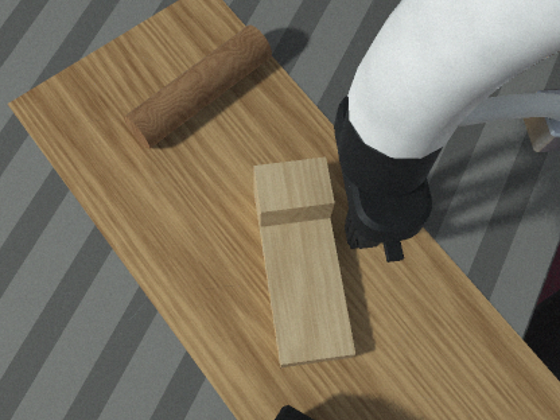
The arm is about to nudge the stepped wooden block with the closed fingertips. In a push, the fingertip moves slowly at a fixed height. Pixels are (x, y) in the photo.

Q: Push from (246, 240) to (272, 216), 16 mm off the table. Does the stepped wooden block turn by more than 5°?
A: Yes.
